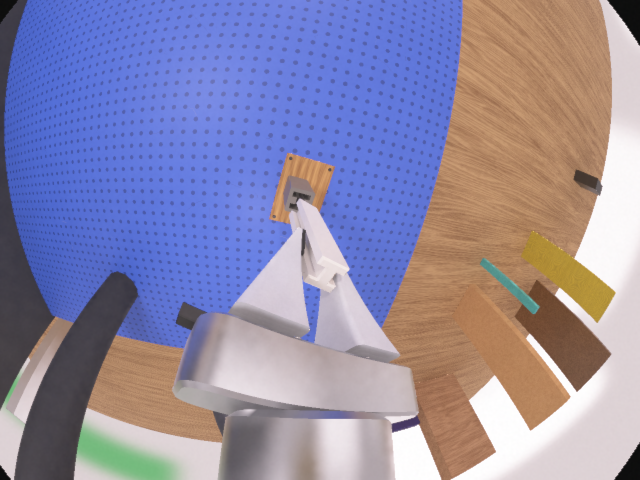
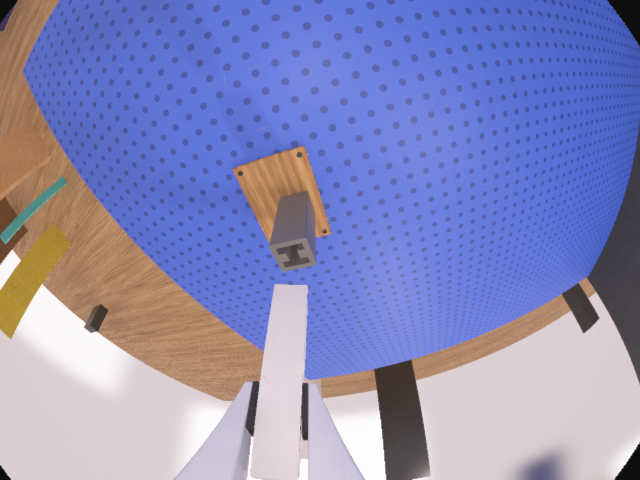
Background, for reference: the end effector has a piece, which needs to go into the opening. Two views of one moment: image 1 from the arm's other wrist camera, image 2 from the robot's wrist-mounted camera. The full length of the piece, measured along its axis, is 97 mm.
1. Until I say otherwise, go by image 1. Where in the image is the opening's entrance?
(299,201)
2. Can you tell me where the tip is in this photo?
(302,211)
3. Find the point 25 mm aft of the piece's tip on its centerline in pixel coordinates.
(306,222)
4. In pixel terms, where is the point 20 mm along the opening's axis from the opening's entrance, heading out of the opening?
(301,208)
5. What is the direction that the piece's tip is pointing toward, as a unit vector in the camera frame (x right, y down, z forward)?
[-0.17, -0.47, 0.87]
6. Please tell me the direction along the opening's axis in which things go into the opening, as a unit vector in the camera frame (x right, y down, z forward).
[-0.14, -0.46, 0.88]
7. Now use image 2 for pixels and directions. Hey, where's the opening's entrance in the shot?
(293,255)
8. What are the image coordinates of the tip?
(292,293)
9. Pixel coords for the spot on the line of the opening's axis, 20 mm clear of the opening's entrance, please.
(291,279)
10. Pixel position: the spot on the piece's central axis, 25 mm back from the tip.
(288,331)
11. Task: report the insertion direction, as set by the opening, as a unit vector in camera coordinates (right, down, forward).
[0.00, -0.65, 0.76]
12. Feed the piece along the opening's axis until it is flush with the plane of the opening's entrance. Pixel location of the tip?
(294,256)
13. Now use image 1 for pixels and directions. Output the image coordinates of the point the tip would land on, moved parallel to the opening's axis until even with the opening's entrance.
(299,200)
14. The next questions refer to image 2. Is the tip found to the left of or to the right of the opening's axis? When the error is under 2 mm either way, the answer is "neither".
neither
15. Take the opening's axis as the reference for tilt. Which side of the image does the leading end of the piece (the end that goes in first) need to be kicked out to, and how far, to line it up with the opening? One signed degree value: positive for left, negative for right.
2°
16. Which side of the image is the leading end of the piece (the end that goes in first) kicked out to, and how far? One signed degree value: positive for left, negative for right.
-2°
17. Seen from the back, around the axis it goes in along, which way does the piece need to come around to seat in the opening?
Counterclockwise
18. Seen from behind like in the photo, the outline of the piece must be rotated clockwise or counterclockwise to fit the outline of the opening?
counterclockwise
